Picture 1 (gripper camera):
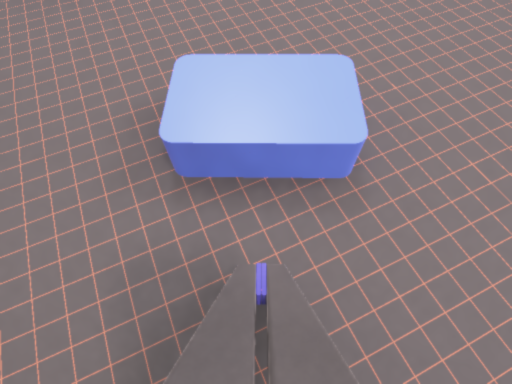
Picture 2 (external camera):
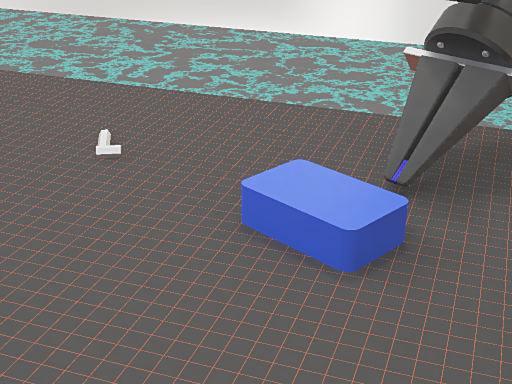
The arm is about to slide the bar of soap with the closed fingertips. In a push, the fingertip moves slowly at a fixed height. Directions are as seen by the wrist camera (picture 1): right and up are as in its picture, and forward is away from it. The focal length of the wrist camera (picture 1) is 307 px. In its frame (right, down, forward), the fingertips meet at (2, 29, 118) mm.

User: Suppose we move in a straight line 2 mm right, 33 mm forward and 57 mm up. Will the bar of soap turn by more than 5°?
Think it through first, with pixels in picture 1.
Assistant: The push goes from (261, 268) to (264, 134).
In picture 1, it goes mostly up.
The center of mass is at (262, 114). Projected to the push's height, it's at (262, 121).
The push's line passes through the center of mass.
Pushing up, through the center of mass, slides it with almost no turn.
Answer: No.
